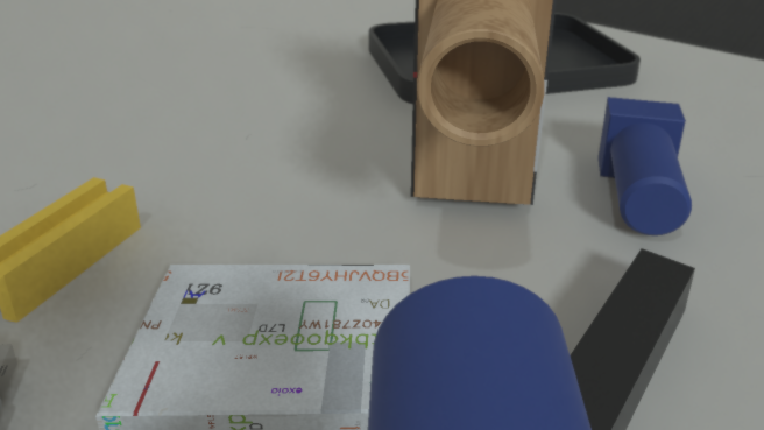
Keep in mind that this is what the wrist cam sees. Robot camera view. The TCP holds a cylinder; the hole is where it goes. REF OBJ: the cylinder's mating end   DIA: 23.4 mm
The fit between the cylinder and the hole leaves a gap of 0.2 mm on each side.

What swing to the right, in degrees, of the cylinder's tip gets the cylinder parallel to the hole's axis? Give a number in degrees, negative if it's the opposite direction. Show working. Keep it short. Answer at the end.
Tip at (467, 344)
10 mm back along its center line: (474, 408)
If it were straight, that would be at (465, 409)
The difference has a component of 9.6 px to the right
At about 9.03 px/mm, that's 9.6 / 9.03 = 1.1 mm
Its tail end leans asin(1.1 / 10) = 6° that way, so its tip points to the left
Answer: +6
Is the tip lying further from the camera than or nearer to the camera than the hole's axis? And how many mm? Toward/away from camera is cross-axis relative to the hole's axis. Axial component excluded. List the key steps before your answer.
Tip at (467, 344), hole at (480, 90)
Gap along the axis ≈ 84.5 mm
Pushed straight in, it lands at (478, 82)
Its miss has a component of 8.5 px nearer to the camera
Scale that way ≈ 3.92 px/mm
Offset = 8.5 / 3.92 = 2.2 mm
Answer: 2.2 mm nearer
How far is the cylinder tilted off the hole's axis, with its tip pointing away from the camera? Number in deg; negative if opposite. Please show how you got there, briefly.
Tip at (467, 344)
10 mm back along its center line: (474, 408)
If it were straight, that would be at (465, 409)
The difference has a component of 1.1 px nearer to the camera
At about 6.5 px/mm, that's 1.1 / 6.5 = 0.2 mm
Its tail end leans asin(0.2 / 10) = 1° that way, so its tip points further from the camera
Answer: +1
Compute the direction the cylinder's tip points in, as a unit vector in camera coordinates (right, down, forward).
[-0.05, -0.41, 0.91]
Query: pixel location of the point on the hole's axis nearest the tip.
(471, 357)
